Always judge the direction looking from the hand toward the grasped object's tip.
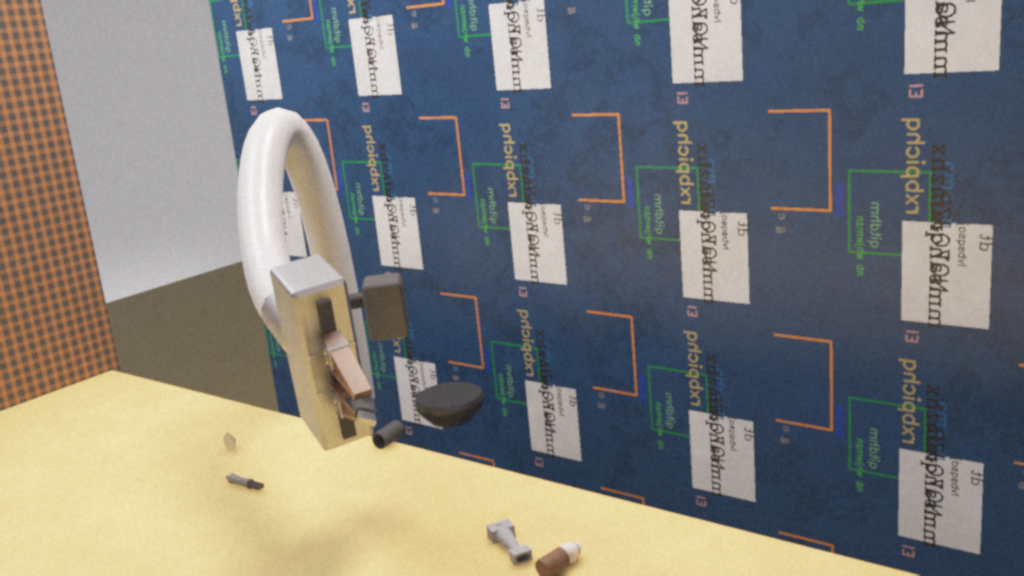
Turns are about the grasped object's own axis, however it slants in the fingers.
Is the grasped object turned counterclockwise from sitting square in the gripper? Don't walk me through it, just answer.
yes
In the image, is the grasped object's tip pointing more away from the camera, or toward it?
toward
